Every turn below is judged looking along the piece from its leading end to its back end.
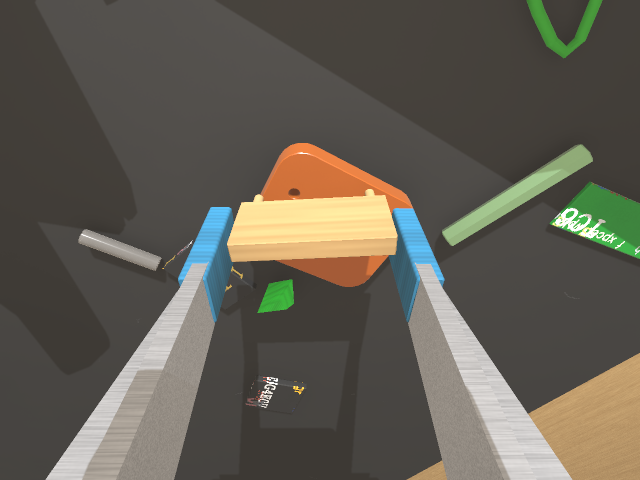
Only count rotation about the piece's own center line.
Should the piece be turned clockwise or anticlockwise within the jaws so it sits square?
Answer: Anticlockwise

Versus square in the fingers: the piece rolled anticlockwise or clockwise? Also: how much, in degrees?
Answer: Clockwise, 4 degrees
